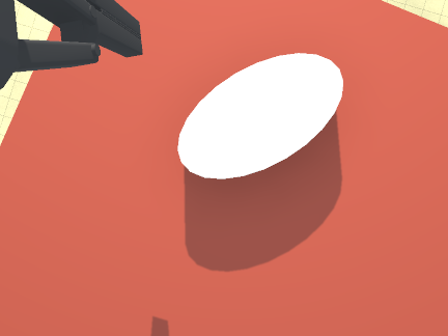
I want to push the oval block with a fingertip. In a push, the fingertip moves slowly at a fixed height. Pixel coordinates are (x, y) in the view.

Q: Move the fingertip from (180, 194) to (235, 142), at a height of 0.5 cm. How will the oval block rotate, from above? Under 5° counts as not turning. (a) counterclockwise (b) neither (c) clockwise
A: b
